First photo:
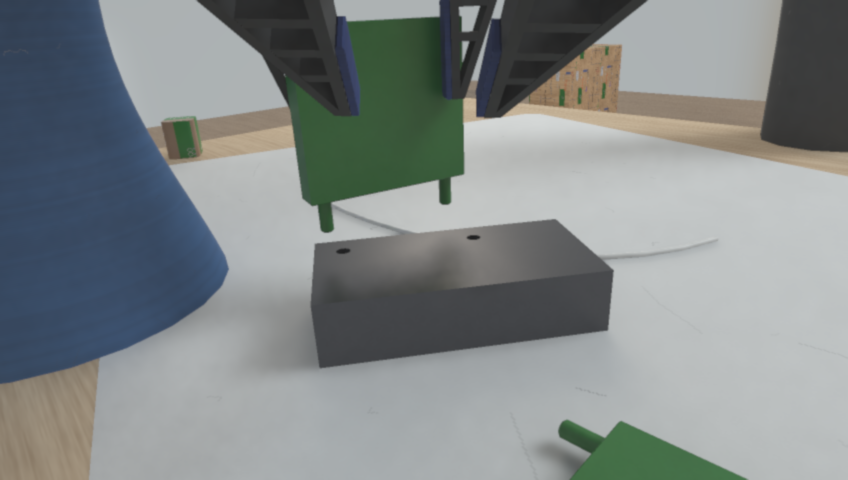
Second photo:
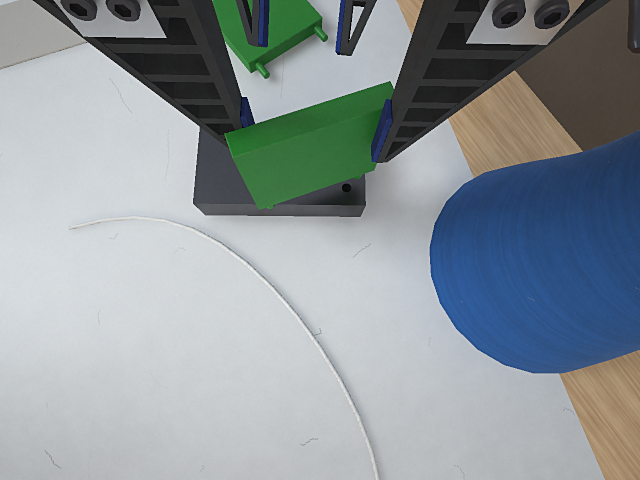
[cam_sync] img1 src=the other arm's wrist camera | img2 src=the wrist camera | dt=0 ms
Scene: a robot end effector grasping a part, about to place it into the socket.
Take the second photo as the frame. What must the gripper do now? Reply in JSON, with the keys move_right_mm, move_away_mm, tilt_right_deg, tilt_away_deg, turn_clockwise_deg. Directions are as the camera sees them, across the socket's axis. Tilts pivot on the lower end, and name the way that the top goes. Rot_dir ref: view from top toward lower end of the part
{"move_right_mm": -5.4, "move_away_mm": 5.2, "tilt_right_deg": 0, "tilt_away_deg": 0, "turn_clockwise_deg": 21}
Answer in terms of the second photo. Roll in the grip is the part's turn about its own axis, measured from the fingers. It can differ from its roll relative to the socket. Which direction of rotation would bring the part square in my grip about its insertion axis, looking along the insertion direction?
Clockwise
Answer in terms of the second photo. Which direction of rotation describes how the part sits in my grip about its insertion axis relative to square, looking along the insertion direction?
Counterclockwise
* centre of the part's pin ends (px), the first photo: (389, 216)
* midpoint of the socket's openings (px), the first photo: (409, 244)
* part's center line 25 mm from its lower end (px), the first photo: (384, 145)
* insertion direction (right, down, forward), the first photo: [0.05, 0.92, 0.38]
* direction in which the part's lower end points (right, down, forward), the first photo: [0.05, 0.92, 0.38]
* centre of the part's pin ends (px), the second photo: (314, 190)
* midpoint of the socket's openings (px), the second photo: (303, 187)
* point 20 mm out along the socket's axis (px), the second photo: (301, 171)
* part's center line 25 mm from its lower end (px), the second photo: (314, 168)
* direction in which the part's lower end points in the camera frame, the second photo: [-0.02, 0.22, 0.97]
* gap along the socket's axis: 8.9 mm
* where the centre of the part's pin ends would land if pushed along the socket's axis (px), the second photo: (314, 196)
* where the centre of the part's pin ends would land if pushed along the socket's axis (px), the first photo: (391, 240)
